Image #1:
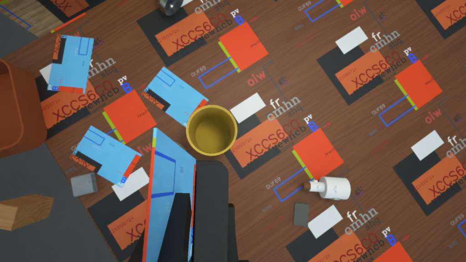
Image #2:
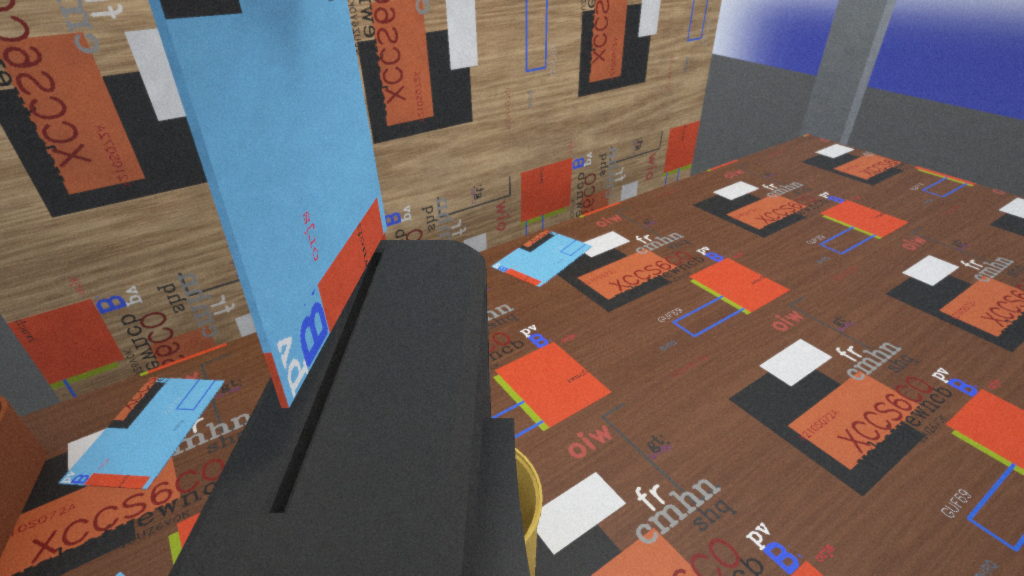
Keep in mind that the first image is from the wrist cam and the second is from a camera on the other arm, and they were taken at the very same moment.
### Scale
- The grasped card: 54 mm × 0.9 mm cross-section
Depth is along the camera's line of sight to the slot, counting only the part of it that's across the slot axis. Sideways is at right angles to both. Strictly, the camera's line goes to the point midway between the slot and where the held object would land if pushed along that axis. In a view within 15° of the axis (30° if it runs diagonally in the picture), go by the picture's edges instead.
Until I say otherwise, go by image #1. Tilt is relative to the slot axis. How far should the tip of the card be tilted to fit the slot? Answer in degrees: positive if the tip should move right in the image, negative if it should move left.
-3.0°

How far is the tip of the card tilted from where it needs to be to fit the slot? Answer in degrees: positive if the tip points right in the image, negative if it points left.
+3.0°

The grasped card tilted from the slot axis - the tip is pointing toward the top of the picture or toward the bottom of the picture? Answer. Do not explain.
Down

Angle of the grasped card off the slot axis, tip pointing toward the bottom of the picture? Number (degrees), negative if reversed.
6.7

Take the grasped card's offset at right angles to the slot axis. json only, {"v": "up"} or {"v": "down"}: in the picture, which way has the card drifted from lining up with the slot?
{"v": "up"}

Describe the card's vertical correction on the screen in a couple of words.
Move it down
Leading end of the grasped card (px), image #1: (193, 205)
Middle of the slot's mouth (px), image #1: (193, 218)
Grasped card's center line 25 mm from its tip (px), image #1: (186, 209)
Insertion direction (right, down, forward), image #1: [-0.07, 0.11, 0.99]
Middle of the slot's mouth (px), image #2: (340, 344)
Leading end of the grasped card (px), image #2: (348, 294)
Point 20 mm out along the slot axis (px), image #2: (312, 227)
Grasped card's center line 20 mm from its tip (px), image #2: (321, 172)
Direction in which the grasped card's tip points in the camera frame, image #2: [0.05, 0.88, 0.47]
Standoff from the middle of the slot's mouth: 3 mm
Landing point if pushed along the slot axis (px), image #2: (352, 311)
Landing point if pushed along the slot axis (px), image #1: (193, 204)

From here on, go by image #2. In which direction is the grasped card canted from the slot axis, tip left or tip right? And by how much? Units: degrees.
Right, 0.4°

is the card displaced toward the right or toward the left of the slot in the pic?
toward the right

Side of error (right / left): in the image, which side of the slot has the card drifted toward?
Right
